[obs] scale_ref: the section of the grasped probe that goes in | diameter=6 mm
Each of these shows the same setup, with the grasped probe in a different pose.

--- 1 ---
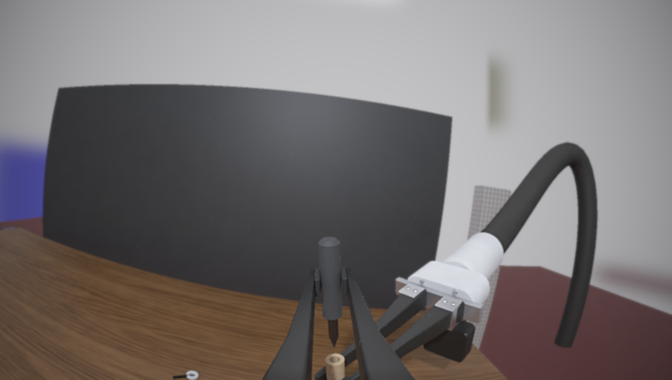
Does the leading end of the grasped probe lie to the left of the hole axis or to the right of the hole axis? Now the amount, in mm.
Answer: 0.0 mm
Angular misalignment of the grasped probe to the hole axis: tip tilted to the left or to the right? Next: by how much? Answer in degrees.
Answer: 0°
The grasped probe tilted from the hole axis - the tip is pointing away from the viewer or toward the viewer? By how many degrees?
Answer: 0°

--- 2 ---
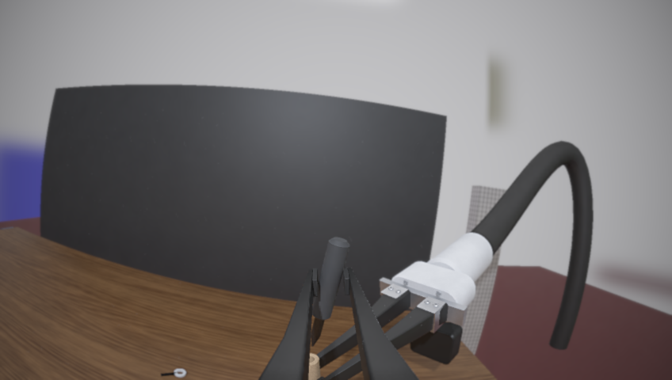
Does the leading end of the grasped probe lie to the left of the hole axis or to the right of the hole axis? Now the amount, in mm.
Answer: Right, 2.6 mm
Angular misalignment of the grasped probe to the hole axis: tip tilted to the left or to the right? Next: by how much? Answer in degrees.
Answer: Left, 16°

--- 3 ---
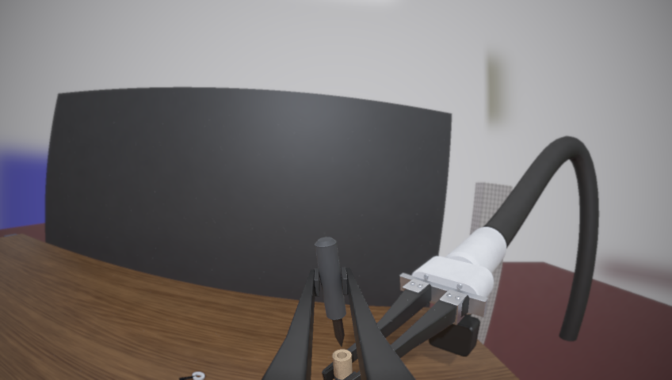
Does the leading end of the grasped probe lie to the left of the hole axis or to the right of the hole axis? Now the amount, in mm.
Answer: Right, 0.1 mm
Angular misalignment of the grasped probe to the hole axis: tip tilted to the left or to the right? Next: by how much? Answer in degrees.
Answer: Right, 4°
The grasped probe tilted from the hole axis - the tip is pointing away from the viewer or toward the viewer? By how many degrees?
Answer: 0°

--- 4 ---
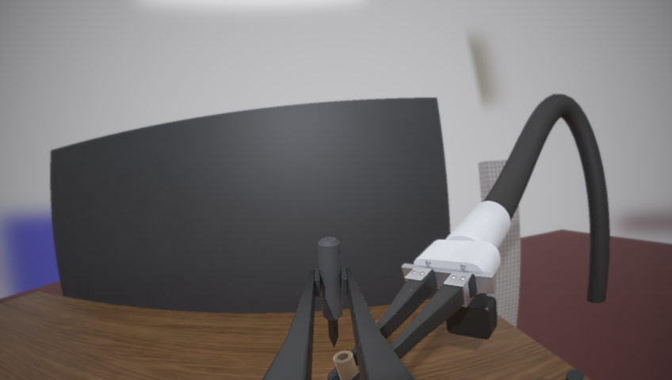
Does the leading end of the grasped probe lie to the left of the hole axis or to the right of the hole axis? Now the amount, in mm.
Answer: Left, 3.1 mm
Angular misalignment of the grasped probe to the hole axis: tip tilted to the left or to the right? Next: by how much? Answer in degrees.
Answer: Left, 11°
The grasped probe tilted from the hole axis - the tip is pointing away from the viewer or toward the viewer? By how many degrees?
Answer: Away, 4°

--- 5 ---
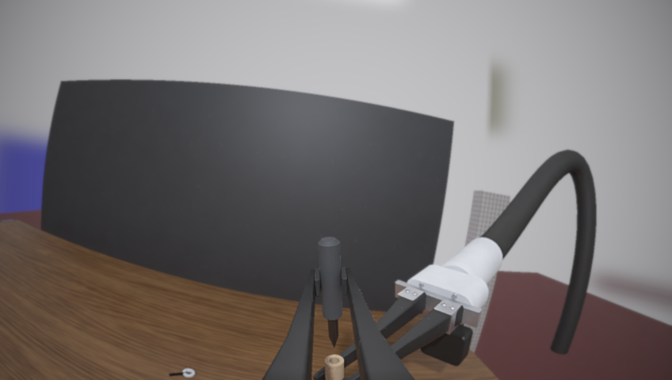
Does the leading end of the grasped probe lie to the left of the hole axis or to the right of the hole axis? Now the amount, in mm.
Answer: Right, 0.1 mm
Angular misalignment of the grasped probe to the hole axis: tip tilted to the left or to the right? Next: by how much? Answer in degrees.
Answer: Right, 2°
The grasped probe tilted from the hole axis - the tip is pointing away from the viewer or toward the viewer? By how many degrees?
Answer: 0°

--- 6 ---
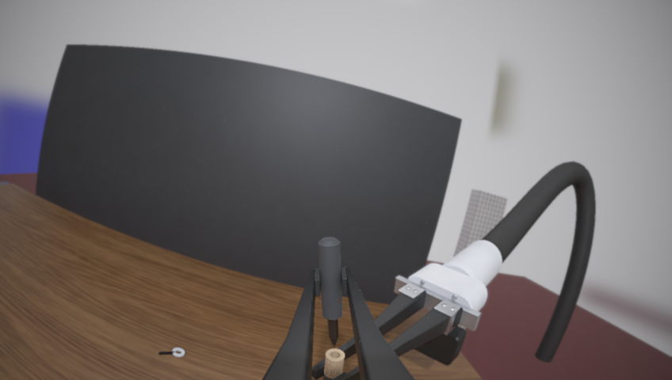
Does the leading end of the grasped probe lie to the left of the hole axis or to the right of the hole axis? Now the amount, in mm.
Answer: Left, 1.2 mm
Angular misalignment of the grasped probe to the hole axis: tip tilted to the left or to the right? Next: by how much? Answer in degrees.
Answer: Right, 7°
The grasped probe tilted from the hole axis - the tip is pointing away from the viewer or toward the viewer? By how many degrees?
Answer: Toward, 2°

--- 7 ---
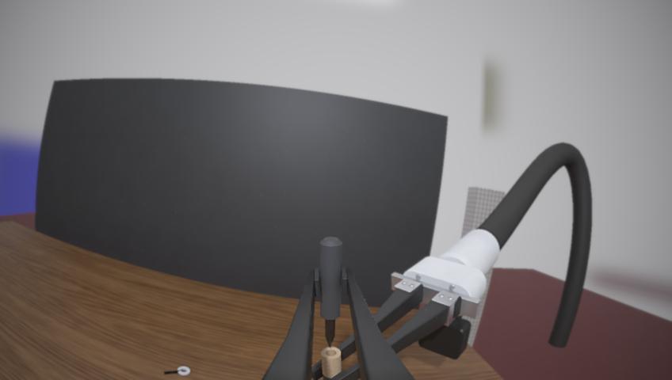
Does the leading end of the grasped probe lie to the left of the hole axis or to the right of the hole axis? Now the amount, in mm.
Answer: Left, 0.6 mm
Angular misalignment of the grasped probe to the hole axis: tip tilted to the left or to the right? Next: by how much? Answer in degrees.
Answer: Left, 2°
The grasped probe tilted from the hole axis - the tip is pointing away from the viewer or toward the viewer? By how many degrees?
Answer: 0°

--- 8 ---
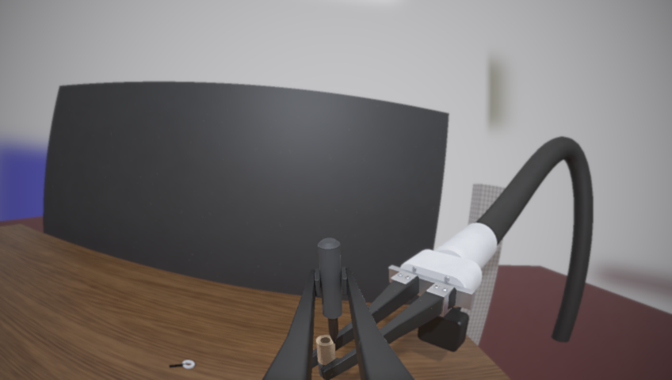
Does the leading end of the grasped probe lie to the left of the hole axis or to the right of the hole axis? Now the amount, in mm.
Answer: Right, 5.3 mm
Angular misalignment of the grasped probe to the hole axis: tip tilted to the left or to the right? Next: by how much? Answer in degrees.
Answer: 0°
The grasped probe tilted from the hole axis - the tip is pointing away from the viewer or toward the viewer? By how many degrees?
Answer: Away, 5°
